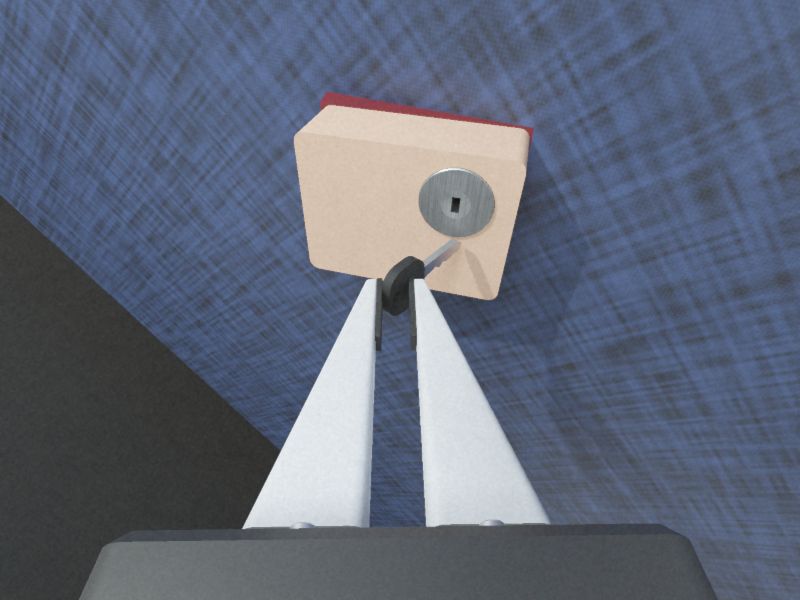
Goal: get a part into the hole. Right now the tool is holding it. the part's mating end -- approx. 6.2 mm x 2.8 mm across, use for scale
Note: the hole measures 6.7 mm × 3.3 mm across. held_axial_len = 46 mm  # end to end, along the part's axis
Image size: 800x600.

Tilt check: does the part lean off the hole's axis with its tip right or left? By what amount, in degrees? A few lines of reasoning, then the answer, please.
Tip at [458, 242]
30 mm back along its center line: [413, 278]
If it were straight, that would be at [445, 288]
The difference has a component of 34.2 px left
At about 2.72 px/mm, that's 34.2 / 2.72 = 12.6 mm
Its tail end leans asin(12.6 / 30) = 25° that way, so its tip points right
So: right, 25 degrees
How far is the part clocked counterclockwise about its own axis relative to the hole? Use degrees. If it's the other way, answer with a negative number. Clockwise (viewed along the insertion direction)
2
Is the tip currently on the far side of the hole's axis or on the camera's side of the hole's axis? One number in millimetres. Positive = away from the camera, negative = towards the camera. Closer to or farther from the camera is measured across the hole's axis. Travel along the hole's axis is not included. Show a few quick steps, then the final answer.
Tip at [458, 242], hole at [455, 205]
Gap along the axis ≈ 2.4 mm
Pushed straight in, it lands at [459, 239]
Its miss has a component of 32.2 px away from the camera
Scale that way ≈ 2.13 px/mm
Offset = 32.2 / 2.13 = 15.1 mm
So: 15.1
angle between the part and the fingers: 40 degrees
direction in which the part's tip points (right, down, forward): [0.64, -0.52, 0.57]
